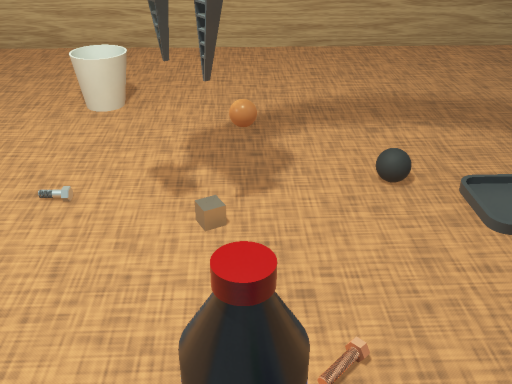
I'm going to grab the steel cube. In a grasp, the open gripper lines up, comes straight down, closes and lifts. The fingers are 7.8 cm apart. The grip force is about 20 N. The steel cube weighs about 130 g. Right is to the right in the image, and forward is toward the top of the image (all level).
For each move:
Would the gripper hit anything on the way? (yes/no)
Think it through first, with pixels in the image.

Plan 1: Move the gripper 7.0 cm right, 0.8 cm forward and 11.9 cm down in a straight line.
Path of the gripper's tip: (185, 70) to (255, 172)
Height above the table: 15.9 cm to 4.1 cm
Nothing is in the way.
Answer: no
